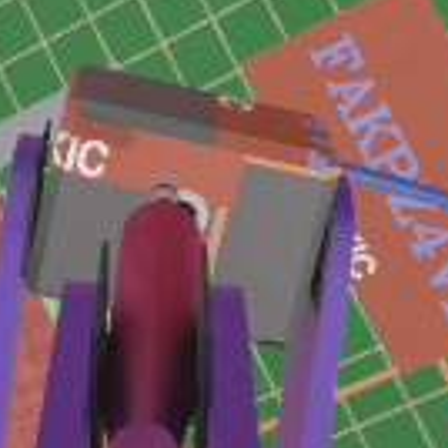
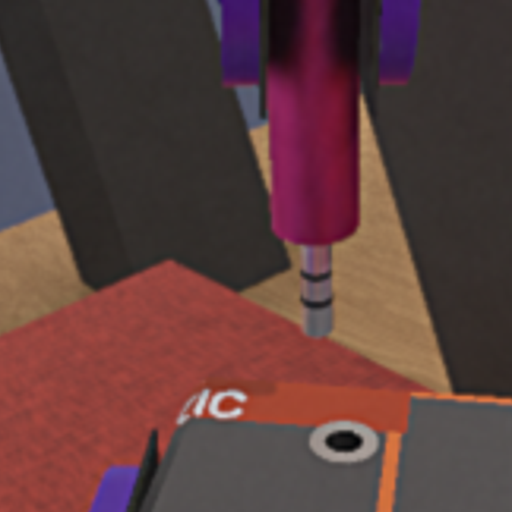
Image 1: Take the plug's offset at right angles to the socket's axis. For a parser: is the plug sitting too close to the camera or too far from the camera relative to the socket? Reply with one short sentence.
It is too close to the camera.
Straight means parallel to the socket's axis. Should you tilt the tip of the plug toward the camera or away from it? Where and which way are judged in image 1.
away
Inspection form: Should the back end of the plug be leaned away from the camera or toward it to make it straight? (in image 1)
The back end should be leaned 5° toward the camera.
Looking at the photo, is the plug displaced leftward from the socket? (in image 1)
Yes
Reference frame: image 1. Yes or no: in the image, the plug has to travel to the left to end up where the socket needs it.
No
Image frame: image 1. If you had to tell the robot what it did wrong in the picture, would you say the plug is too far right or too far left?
I'd say it's too far left.
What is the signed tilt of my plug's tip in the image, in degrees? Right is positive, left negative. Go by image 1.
2°
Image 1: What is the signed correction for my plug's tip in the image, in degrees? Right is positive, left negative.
-2°
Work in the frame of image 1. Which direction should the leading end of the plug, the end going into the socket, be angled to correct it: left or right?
left
